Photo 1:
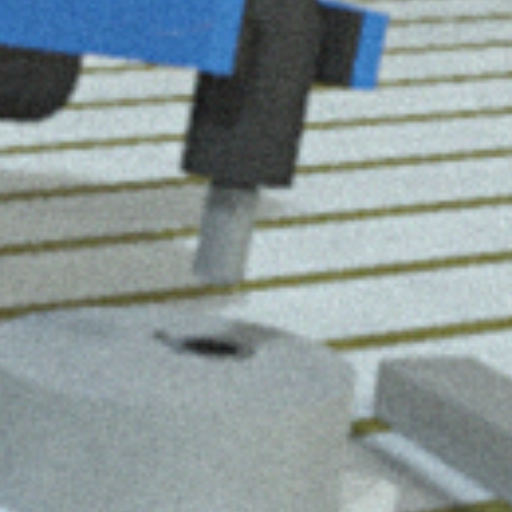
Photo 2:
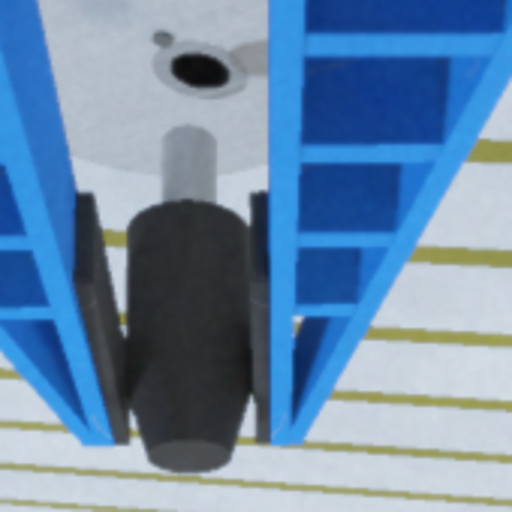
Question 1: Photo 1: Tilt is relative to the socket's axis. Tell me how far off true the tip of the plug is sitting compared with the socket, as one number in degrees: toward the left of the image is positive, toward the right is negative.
4.0°
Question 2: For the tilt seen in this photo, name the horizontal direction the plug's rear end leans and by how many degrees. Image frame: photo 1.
Right, 4.0°
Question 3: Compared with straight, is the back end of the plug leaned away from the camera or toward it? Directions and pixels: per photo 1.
Away from the camera
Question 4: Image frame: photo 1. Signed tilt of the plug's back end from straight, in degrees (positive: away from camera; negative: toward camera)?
+7.7°
